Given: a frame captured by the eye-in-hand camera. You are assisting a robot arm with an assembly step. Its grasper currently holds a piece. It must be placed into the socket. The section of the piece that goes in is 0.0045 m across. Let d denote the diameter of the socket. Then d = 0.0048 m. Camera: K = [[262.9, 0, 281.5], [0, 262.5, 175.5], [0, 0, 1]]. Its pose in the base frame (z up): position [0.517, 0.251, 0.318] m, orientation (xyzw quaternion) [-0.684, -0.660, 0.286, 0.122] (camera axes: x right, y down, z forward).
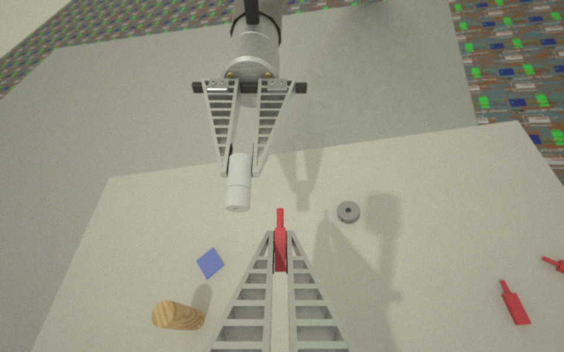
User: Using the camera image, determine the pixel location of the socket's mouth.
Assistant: (237, 208)

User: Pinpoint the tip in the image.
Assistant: (280, 208)

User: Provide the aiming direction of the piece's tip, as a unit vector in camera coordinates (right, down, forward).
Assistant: [0.00, -0.98, 0.20]

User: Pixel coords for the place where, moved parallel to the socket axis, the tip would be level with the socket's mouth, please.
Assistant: (280, 206)

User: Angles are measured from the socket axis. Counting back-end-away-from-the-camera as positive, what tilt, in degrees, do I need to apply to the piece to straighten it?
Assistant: -13 degrees

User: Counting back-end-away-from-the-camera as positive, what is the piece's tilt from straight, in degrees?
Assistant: 13 degrees

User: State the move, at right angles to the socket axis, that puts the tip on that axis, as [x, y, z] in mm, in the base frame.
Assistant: [0.3, -28.5, 1.6]

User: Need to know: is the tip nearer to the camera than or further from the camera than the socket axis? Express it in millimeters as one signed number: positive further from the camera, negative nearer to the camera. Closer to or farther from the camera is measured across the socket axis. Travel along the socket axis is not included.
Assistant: -7.6

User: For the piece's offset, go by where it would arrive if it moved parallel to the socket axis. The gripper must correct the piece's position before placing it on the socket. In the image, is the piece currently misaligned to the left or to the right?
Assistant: To the right

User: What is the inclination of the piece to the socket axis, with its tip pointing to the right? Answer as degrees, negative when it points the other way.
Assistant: -1

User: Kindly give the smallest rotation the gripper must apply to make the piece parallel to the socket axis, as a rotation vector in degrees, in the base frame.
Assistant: [0, -13, 3]

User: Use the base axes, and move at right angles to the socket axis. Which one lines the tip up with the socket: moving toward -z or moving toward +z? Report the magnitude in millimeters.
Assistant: 1.6 mm +z

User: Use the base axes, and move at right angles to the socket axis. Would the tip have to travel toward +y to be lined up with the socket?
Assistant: no
